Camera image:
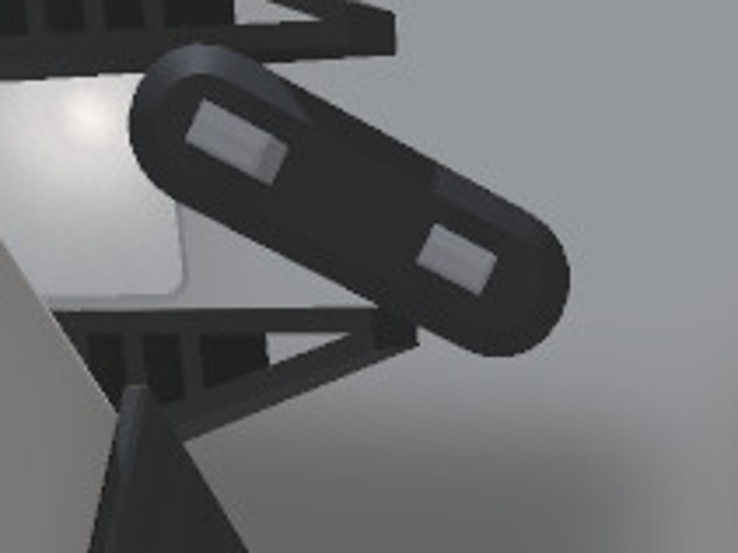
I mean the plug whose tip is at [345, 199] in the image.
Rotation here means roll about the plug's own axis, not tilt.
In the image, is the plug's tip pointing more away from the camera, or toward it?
toward

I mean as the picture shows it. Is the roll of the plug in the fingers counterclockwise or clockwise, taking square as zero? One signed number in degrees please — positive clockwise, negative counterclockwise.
29

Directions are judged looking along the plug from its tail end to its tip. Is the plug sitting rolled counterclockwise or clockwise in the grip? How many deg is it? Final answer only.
29° counterclockwise

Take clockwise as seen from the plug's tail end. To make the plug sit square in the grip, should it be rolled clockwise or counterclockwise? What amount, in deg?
29° clockwise
